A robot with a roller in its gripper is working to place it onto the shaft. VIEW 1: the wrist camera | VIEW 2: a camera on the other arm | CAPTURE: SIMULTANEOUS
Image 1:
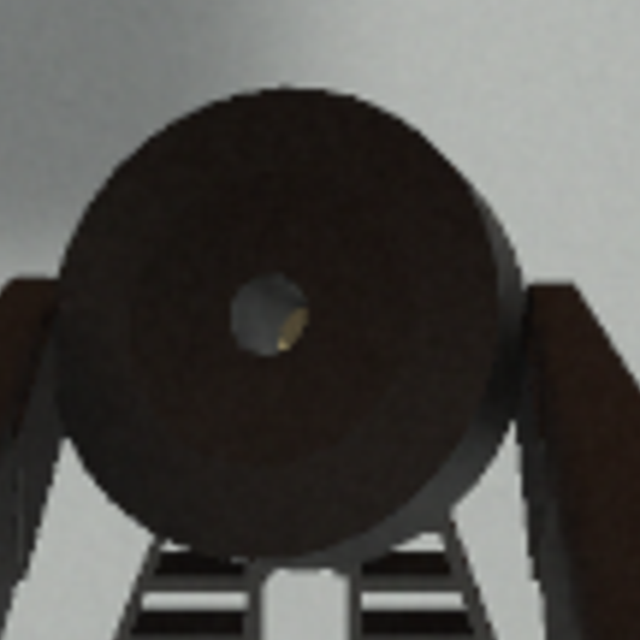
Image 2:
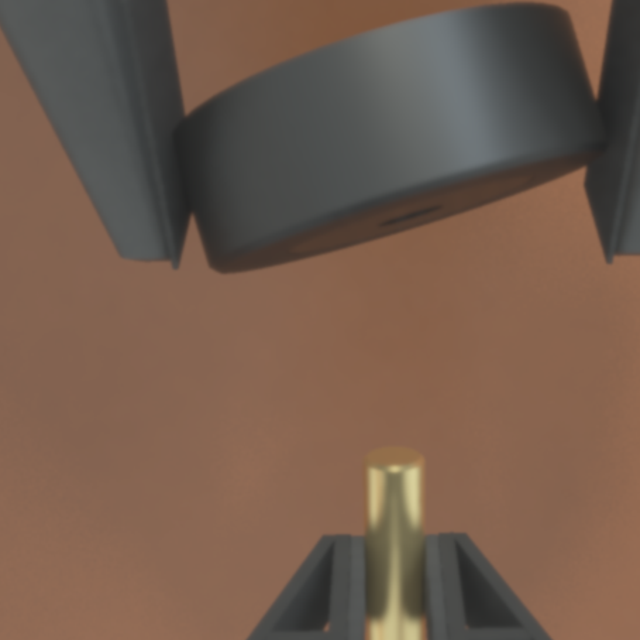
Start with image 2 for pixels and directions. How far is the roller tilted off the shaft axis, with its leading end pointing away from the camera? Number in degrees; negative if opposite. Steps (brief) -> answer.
If it were straight, the roller would be seen about 83° from end-on
It's seen about 94° from end-on
Its tail end leans 94 - 83 = 11° further from the camera, so its leading end points nearer to the camera
Answer: -11

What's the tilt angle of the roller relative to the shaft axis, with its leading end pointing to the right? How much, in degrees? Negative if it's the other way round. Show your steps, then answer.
Leading end at (410, 216)
10 mm back along its center line: (386, 137)
If it were straight, that would be at (410, 133)
The difference has a component of 23.3 px to the left
At about 8.25 px/mm, that's 23.3 / 8.25 = 2.8 mm
Its tail end leans asin(2.8 / 10) = 16° that way, so its leading end points to the right
Answer: 16
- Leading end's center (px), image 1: (314, 341)
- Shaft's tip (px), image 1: (304, 327)
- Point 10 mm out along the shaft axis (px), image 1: (301, 330)
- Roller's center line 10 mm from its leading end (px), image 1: (286, 325)
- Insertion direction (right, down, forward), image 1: [-0.04, 0.14, 0.99]
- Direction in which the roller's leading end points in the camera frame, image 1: [0.23, 0.34, 0.91]
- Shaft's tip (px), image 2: (393, 456)
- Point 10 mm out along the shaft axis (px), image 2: (393, 381)
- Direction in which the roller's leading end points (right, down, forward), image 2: [0.29, 0.96, -0.01]
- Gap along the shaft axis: 31.2 mm
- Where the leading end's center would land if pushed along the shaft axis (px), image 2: (411, 457)
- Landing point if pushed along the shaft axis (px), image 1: (322, 332)

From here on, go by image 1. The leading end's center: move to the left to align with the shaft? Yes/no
Yes

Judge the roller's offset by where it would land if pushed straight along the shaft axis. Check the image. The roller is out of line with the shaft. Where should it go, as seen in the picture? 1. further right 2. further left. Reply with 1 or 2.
2

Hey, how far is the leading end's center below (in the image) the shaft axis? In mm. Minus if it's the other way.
0.6

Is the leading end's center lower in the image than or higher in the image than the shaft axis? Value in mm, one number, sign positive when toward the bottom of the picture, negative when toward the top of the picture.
0.6
